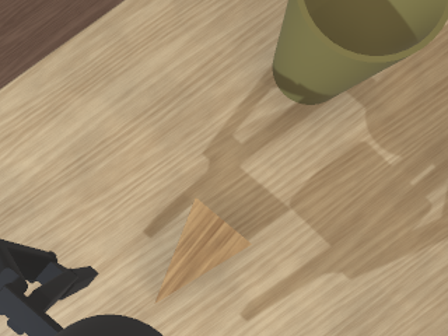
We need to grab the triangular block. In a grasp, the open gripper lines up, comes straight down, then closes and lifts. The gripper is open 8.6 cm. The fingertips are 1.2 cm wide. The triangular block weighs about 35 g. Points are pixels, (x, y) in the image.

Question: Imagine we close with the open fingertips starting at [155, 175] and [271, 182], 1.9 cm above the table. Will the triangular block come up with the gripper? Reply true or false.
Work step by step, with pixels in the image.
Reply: Way in: clear.
Between the pads: nothing. They close 1.0 cm to the side of it.
Answer: false
